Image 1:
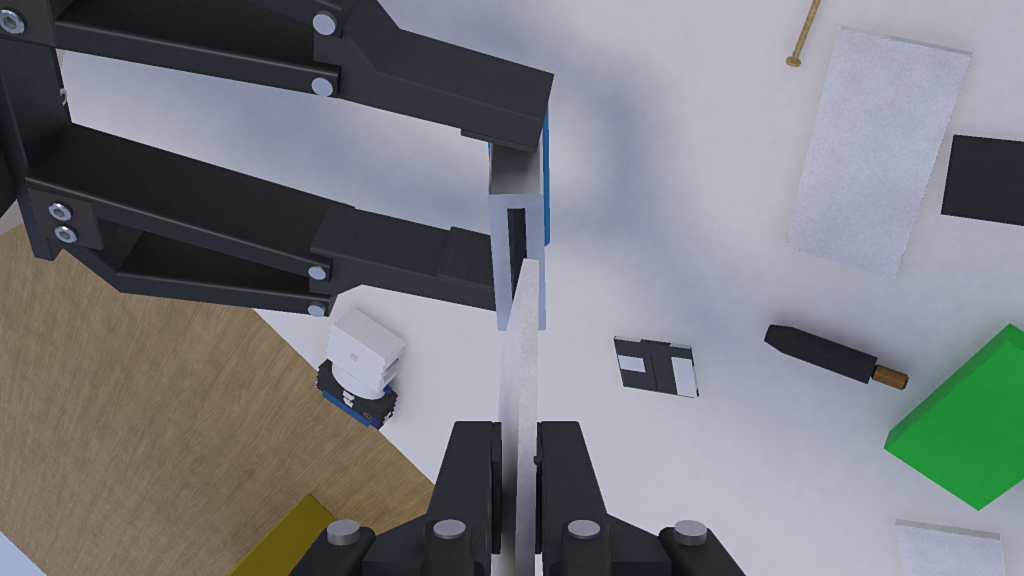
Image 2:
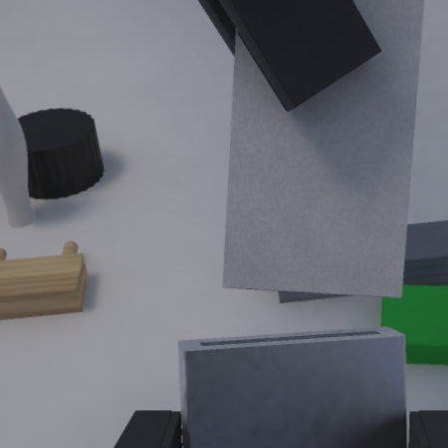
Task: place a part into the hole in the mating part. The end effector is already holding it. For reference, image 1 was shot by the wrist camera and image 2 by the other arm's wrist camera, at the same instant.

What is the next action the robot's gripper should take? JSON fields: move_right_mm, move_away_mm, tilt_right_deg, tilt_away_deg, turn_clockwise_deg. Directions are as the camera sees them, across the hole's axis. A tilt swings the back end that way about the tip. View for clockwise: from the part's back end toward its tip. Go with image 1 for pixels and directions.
{"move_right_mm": -0.1, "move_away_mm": -4.4, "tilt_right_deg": 1, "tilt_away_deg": -5, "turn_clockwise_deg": -11}

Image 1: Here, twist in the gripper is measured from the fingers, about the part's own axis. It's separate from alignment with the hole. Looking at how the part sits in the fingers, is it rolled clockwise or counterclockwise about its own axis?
Clockwise
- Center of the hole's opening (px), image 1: x=518, y=267
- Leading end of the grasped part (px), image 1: x=518, y=308
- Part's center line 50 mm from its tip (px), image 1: x=512, y=518
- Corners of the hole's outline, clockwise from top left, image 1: x=507, y=208, x=525, y=208, x=529, y=319, x=513, y=319
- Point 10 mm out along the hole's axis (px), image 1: x=518, y=299
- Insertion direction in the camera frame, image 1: [0.01, -0.71, 0.70]
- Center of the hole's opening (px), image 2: x=291, y=338
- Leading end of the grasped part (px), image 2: x=311, y=292
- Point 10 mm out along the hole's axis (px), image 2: x=289, y=286
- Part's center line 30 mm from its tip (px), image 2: x=322, y=134
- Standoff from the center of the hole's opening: 0.0088 m
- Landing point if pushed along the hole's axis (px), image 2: x=313, y=336
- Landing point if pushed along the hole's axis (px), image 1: x=519, y=281
